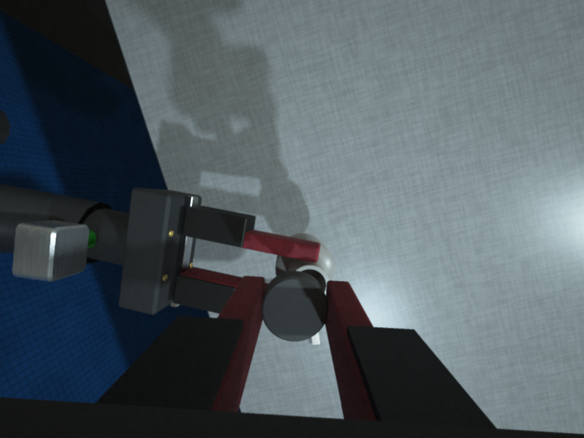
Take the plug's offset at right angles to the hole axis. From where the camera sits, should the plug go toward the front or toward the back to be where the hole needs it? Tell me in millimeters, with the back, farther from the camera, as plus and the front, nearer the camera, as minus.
+10.4 mm
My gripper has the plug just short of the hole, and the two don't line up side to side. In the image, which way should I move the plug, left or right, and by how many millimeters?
Right, 10.7 mm
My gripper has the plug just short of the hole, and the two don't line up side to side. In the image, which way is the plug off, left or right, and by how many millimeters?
Left, 10.7 mm
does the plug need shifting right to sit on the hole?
yes
